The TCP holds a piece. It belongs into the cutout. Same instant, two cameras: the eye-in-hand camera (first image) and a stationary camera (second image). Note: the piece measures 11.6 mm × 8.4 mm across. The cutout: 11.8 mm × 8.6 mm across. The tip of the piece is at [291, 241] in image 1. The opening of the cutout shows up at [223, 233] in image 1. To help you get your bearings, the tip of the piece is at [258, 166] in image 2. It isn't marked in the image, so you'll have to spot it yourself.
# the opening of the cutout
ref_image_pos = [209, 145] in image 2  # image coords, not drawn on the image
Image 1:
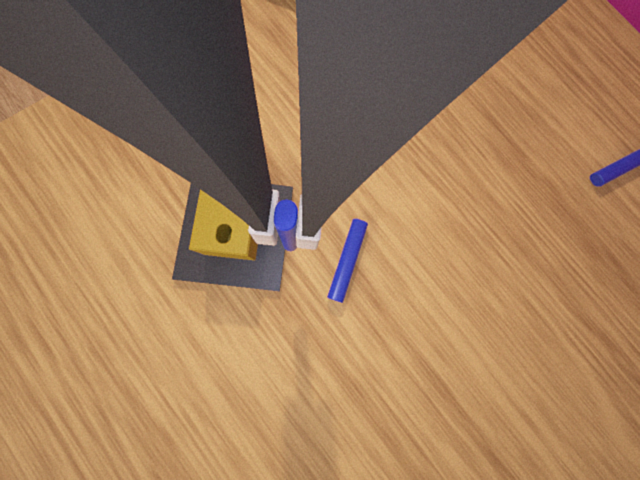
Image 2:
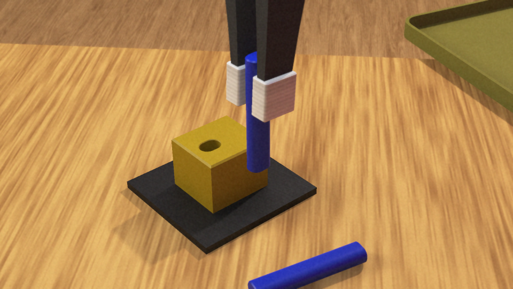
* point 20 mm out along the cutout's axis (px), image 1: [213, 226]
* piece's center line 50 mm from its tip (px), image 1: [286, 220]
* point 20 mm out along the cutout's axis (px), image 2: [208, 111]
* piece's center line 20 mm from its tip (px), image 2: [258, 131]
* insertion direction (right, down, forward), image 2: [0.01, 0.83, 0.56]
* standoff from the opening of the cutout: 8 mm
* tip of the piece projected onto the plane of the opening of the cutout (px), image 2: [258, 181]
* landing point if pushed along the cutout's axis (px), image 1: [291, 243]

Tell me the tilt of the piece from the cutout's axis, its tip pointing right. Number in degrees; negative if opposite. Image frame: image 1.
0

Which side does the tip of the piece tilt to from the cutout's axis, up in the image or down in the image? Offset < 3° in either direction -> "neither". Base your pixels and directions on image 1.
neither

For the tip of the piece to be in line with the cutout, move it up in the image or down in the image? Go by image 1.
up

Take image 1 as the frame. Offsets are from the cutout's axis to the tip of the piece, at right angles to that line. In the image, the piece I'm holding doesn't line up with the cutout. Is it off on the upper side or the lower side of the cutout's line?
lower
